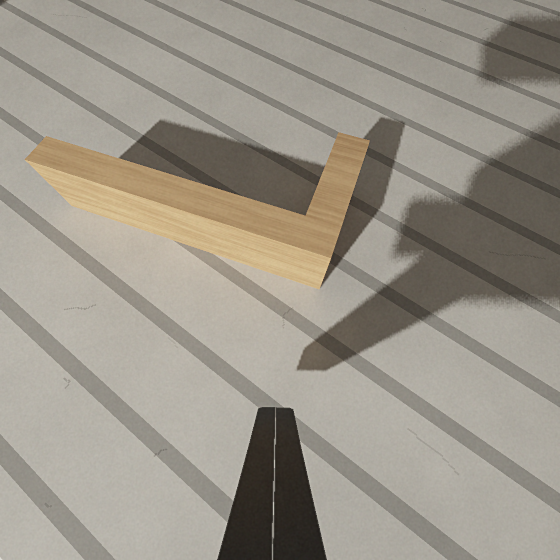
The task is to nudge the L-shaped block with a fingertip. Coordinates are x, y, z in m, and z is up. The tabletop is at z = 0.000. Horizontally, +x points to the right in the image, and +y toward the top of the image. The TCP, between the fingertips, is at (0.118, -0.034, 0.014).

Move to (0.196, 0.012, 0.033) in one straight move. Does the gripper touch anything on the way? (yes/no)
no
